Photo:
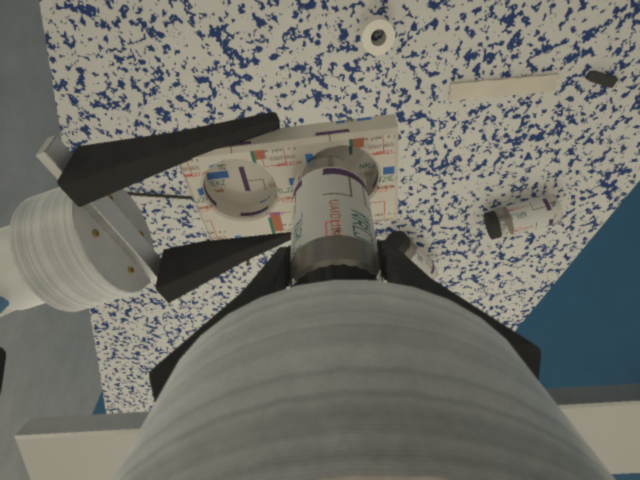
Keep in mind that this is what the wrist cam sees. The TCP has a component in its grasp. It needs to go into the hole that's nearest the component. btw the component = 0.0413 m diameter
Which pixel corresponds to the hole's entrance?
(341, 180)
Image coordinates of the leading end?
(329, 185)
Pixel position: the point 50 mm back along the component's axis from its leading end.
(333, 247)
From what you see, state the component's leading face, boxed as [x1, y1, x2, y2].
[296, 157, 362, 210]
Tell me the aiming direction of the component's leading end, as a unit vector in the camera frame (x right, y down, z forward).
[-0.03, -0.69, 0.72]
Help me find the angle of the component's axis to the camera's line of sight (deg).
36 deg
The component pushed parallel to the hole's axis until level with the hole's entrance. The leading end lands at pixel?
(329, 183)
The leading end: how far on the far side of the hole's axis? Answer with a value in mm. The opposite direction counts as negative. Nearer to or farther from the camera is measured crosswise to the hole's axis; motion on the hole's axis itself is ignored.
1.1
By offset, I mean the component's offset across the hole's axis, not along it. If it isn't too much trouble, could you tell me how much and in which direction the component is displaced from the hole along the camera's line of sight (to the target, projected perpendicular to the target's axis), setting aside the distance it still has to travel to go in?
1.1 mm away from the camera
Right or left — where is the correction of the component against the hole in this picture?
Right
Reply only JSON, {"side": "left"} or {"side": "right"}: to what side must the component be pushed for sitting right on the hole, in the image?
{"side": "right"}
